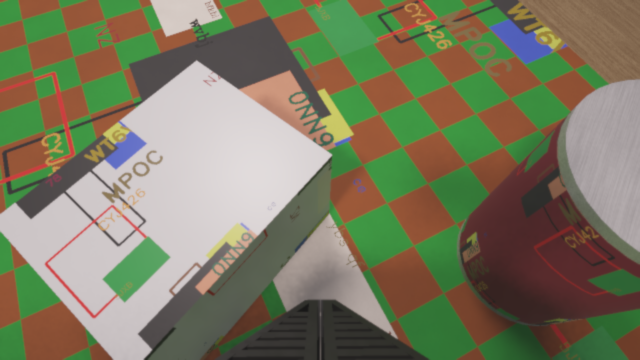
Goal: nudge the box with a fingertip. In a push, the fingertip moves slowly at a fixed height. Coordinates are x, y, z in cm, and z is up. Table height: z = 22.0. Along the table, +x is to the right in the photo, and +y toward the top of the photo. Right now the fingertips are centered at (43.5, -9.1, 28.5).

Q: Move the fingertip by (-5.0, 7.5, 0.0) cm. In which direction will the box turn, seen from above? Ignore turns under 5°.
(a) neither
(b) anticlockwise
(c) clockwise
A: b
